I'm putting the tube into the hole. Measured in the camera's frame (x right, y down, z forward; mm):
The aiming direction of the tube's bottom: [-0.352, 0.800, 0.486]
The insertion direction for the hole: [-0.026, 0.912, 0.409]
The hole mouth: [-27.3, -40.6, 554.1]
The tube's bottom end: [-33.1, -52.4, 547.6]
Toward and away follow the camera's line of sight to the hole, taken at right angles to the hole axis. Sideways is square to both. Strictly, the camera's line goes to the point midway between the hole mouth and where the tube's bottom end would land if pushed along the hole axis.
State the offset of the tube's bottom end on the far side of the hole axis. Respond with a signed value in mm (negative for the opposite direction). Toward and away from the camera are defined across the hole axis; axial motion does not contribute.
-0.8
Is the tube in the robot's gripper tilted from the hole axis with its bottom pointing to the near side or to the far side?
Far side
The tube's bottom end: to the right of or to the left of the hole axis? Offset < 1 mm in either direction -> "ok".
Left
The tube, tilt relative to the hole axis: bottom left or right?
Left
